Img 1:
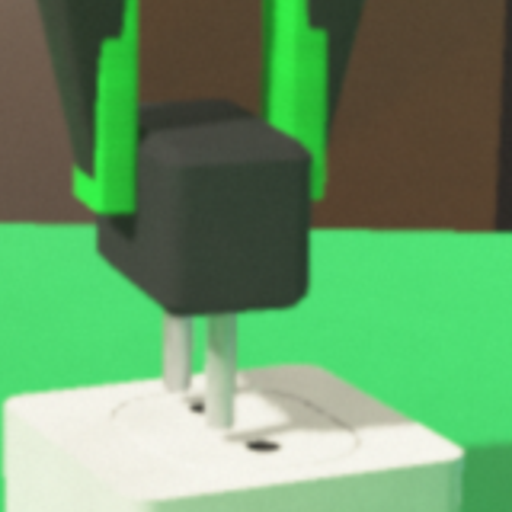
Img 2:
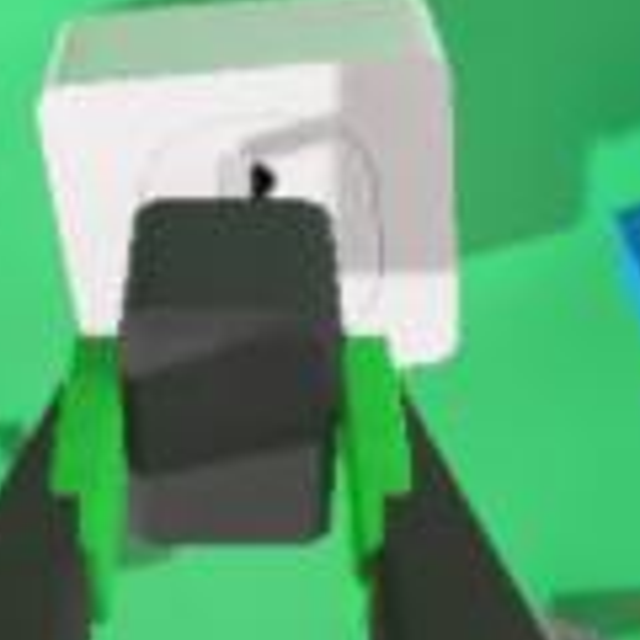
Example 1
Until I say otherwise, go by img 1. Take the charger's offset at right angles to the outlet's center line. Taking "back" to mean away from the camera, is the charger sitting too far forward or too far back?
too far back

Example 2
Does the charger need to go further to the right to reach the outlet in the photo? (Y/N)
Y
